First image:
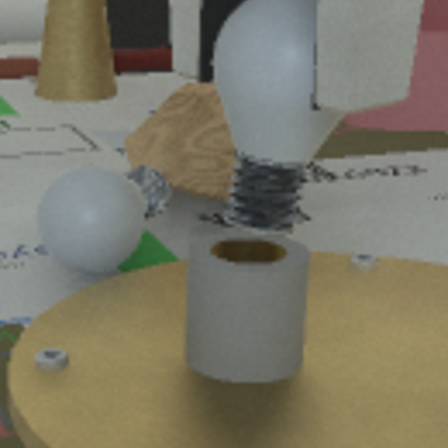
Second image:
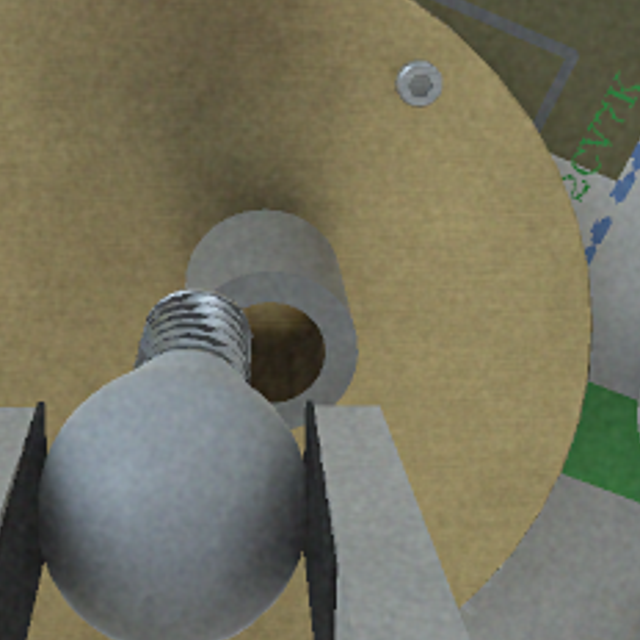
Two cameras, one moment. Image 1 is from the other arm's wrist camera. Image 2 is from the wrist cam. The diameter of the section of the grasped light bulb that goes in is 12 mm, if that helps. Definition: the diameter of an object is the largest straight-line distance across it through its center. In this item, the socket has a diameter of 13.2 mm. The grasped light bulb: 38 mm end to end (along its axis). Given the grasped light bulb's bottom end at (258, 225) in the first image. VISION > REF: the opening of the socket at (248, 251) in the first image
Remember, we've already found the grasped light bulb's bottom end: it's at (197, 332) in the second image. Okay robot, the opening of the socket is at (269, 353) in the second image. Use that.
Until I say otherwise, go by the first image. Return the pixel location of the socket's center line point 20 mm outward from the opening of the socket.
(254, 137)
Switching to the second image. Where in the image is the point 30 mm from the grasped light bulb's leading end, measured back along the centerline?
(170, 533)
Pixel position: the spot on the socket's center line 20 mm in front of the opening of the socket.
(277, 447)
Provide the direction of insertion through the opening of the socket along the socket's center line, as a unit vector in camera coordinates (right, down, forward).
[-0.05, -0.29, 0.96]
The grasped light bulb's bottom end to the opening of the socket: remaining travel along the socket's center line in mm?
8.3 mm
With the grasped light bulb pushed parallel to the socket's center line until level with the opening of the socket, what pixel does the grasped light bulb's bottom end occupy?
(199, 299)
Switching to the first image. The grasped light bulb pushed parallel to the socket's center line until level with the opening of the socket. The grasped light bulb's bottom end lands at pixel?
(256, 273)
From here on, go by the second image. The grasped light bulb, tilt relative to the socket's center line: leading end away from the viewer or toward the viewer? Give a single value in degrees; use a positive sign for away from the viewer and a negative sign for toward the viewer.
-7.1
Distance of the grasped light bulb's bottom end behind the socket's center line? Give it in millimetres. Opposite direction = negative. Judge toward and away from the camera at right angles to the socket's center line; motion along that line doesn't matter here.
-7.2
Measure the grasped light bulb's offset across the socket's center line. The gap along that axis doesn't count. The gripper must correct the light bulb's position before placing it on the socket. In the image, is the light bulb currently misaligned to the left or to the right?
To the left
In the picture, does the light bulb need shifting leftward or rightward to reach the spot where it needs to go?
It needs shifting rightward.
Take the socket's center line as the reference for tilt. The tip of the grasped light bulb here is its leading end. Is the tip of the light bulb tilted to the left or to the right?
The tip is tilted to the right.
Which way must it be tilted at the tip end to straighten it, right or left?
left
